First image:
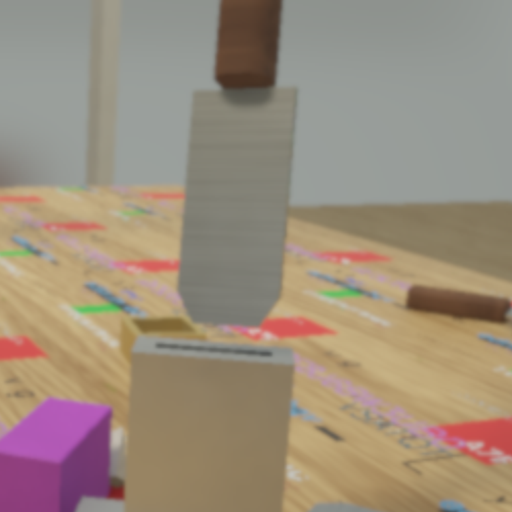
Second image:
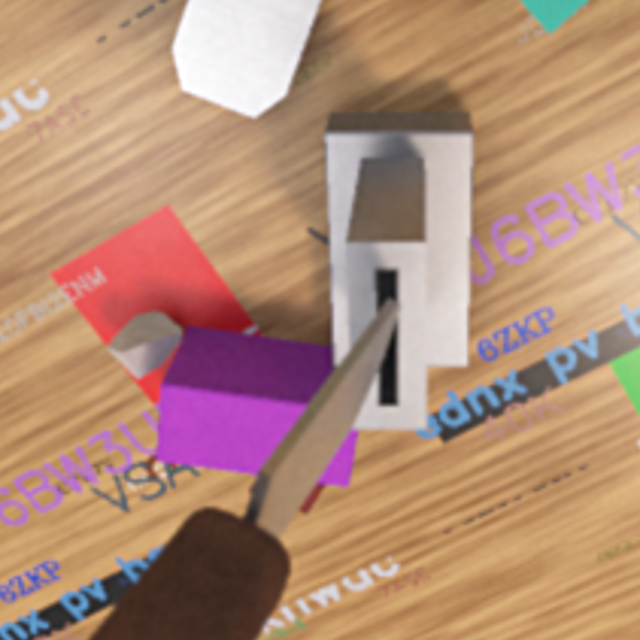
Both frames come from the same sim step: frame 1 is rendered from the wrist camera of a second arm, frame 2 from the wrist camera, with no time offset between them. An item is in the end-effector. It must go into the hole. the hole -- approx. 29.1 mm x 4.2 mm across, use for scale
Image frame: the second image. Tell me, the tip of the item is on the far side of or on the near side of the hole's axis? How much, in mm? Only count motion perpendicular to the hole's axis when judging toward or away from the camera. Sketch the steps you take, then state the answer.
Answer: The second image: tip at [385, 343], hole at [387, 339]
The first image: tip at [225, 325], hole at [213, 349]
Let g be the gap along the axis, d the offset away from the second image's camera, and s the offset to the right in the second image
s ≈ -0.4 mm
In the second image it looks 0.7 mm out along the axis: 0.47 g + 0.88 d = 0.7
In the first image it looks 6.1 mm out along the axis: 0.96 g + 0.03 d - 0.28 s = 6.1
Solving: g = 6.3 mm, d = -2.6 mm
Final answer: 2.6 mm to the near side
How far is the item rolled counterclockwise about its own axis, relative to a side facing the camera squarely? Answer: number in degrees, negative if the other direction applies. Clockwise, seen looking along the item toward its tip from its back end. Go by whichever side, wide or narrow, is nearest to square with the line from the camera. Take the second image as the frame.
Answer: 13
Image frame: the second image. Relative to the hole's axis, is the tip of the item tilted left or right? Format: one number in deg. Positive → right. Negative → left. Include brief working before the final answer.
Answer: Tip at [385, 343]
50 mm back along its center line: [271, 506]
If it were straight, that would be at [373, 518]
The difference has a component of 103.9 px left
At about 7.4 px/mm, that's 103.9 / 7.4 = 14.0 mm
Its back end leans asin(14.0 / 50) = 16° that way, so its tip points right
Final answer: 16
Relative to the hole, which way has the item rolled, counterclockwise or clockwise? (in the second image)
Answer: clockwise
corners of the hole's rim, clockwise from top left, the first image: [156, 342], [272, 351], [272, 356], [154, 347]
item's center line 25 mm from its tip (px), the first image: [233, 226]
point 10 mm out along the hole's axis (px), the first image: [215, 311]
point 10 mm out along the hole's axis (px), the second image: [385, 365]
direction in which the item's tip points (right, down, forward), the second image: [0.28, -0.37, 0.89]
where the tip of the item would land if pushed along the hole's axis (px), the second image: [386, 327]
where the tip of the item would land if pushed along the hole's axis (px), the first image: [223, 350]
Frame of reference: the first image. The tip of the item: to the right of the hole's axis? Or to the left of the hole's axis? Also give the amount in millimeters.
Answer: 2.5 mm right
